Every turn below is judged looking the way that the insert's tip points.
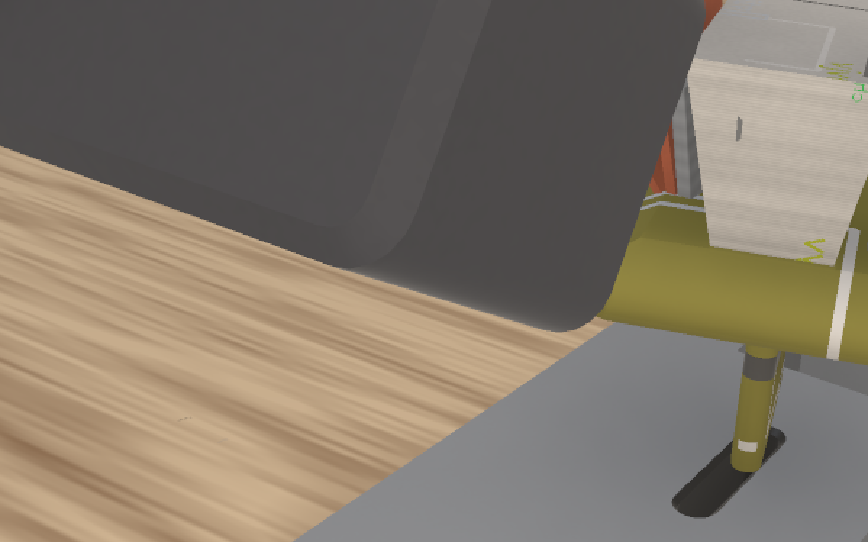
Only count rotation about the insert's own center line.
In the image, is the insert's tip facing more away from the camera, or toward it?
Away
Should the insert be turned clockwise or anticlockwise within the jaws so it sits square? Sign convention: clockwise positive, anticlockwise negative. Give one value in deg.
+18
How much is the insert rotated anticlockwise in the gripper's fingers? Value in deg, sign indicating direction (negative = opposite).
+18
